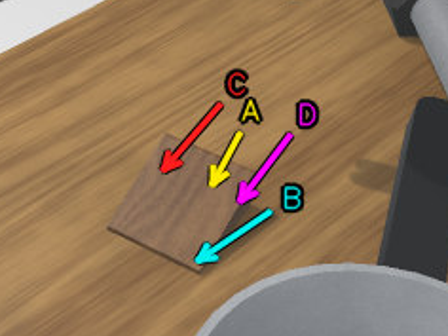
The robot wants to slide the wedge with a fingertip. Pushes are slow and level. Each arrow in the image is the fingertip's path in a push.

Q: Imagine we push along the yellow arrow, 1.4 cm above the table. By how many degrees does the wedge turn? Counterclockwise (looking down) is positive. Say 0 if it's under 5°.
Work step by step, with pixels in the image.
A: The push goes from [239, 134] to [212, 183].
In the image, it goes mostly down.
The center of mass is at [187, 198]. Projected to the push's height, it's at [189, 189].
The push's line passes right of the center of mass.
Pushing down, right of the center of mass, turns it clockwise.
Answer: -9
